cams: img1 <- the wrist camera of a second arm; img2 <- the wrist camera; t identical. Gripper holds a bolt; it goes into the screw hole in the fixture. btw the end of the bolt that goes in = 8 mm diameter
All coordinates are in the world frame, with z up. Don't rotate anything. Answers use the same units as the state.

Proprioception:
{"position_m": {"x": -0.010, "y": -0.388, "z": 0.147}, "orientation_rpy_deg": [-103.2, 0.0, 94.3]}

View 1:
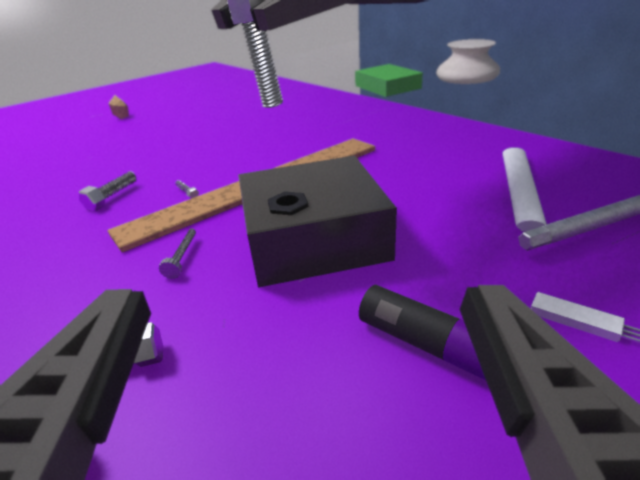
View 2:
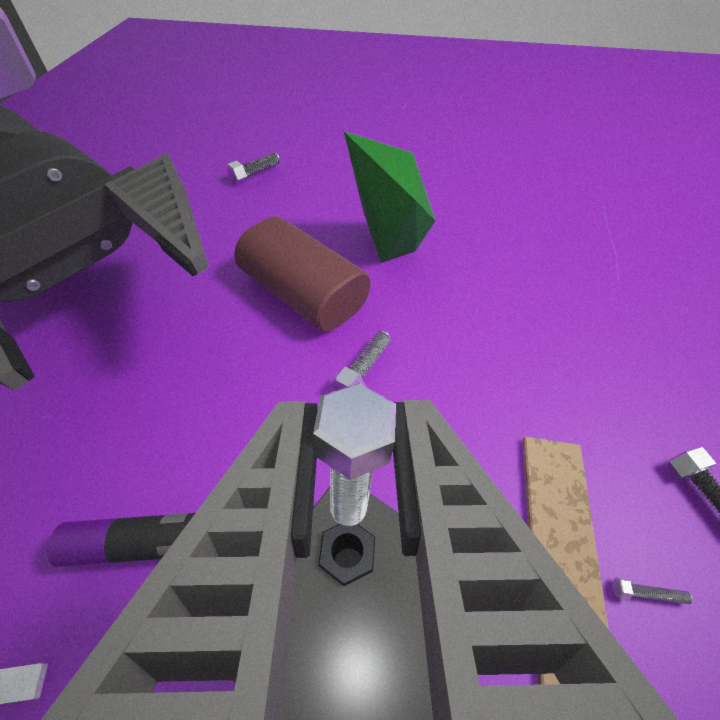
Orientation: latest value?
[-103.2, 0.0, 94.3]
